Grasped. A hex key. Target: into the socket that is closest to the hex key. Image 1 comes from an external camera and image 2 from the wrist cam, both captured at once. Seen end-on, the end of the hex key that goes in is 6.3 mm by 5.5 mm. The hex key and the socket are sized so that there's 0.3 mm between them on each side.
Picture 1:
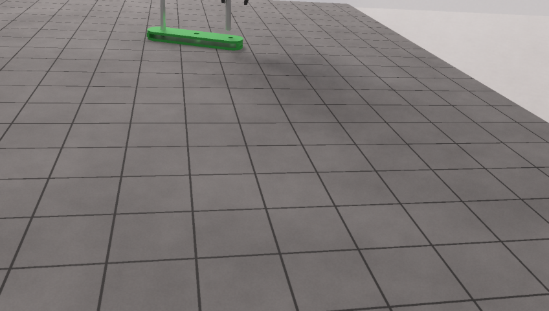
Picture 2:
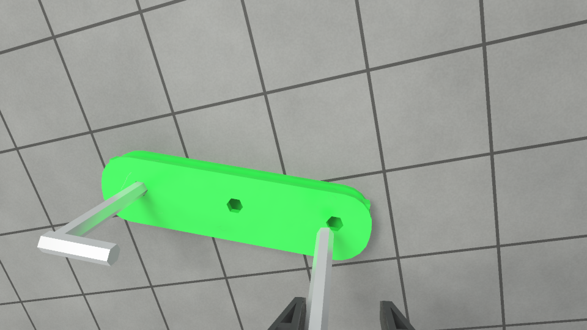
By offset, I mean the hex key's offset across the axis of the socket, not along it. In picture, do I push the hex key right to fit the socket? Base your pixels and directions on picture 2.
Yes
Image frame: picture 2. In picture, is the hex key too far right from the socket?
No
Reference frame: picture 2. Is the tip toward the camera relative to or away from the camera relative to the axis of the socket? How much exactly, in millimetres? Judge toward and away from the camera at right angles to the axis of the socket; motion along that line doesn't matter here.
0.2 mm toward
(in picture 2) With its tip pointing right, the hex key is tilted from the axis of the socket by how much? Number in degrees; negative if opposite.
0
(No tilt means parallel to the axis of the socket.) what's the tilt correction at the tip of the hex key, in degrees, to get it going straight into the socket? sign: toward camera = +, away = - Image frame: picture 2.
-10°
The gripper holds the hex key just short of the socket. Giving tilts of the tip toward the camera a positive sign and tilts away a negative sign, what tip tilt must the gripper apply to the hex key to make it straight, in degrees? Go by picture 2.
-10°
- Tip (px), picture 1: (228, 29)
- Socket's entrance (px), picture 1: (230, 37)
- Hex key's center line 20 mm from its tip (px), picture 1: (228, 12)
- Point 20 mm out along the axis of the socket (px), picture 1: (231, 19)
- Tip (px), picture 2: (325, 232)
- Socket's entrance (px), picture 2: (334, 223)
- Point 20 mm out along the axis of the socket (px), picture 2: (333, 251)
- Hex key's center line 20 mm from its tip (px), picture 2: (321, 272)
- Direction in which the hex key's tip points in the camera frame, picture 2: [0.14, -0.46, 0.88]
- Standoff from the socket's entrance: 8.4 mm
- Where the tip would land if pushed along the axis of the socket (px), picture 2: (326, 222)
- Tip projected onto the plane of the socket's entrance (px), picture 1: (228, 37)
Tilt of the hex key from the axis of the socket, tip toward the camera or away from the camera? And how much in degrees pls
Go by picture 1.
10° away
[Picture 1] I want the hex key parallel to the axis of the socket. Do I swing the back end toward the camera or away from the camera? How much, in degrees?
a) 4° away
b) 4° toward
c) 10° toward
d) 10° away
d
